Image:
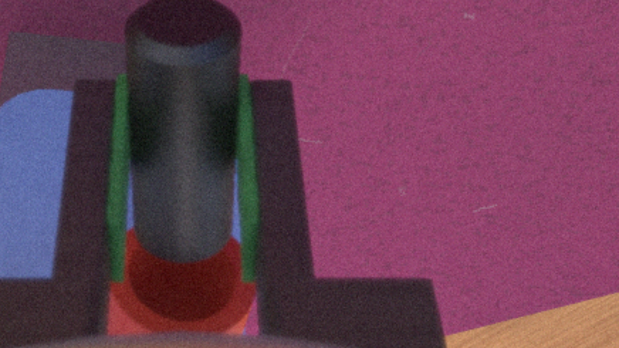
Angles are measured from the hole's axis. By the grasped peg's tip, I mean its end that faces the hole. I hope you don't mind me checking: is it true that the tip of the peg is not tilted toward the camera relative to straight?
No

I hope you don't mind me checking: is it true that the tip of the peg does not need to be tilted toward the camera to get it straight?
Yes

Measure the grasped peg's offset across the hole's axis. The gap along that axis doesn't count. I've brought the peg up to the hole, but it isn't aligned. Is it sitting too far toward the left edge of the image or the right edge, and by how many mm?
The left edge, 1 mm

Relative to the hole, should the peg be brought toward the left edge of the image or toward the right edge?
It should be brought toward the right edge.

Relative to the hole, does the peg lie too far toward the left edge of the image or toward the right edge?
It lies too far toward the left edge.

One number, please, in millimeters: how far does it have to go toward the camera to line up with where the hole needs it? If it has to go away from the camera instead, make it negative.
+5 mm

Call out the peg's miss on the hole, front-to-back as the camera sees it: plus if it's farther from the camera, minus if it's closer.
+5 mm

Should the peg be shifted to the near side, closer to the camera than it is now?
Yes

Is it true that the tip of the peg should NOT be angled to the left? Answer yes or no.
no
